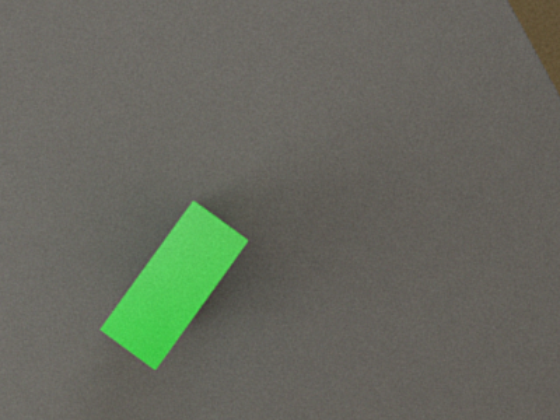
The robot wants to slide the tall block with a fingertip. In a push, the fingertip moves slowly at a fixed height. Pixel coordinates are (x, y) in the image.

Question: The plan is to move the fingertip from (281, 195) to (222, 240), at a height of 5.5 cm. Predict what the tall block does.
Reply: It slides along with almost no turn.
